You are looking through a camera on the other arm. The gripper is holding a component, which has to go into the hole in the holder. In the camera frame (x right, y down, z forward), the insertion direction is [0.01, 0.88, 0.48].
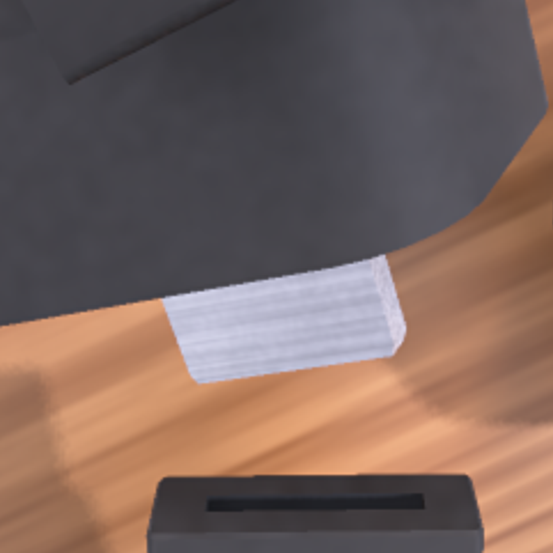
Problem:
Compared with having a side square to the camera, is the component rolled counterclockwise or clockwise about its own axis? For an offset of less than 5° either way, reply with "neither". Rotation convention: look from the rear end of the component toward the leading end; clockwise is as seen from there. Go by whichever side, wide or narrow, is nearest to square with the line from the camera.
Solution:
Clockwise

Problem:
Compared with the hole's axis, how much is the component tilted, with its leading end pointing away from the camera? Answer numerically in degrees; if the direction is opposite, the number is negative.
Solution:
2

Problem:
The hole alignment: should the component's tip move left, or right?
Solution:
Right

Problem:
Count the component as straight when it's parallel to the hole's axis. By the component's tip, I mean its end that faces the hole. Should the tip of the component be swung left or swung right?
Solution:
It should be swung left.

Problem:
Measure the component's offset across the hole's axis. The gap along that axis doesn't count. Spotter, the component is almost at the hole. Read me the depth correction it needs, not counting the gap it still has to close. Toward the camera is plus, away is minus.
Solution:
-1 mm

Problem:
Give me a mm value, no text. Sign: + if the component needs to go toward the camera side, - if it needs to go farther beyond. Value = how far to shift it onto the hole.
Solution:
-1

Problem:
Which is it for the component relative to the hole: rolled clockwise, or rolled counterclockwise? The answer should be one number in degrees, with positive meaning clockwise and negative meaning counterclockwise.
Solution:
22

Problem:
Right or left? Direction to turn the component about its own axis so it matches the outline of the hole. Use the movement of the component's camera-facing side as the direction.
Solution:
Right

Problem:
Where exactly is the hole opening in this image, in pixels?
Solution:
(315, 502)

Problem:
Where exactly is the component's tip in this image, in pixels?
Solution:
(299, 362)

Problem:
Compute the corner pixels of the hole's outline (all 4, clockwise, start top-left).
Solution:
(207, 495), (422, 492), (425, 509), (204, 511)

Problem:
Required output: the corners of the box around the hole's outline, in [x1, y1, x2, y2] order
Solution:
[204, 492, 425, 511]

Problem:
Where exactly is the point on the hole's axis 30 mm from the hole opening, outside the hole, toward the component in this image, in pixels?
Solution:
(310, 142)

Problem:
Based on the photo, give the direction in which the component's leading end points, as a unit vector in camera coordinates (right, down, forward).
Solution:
[0.30, 0.82, 0.49]

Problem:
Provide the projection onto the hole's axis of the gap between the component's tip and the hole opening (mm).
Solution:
13 mm

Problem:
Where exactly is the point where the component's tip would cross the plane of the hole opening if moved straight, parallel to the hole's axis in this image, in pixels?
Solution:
(301, 507)
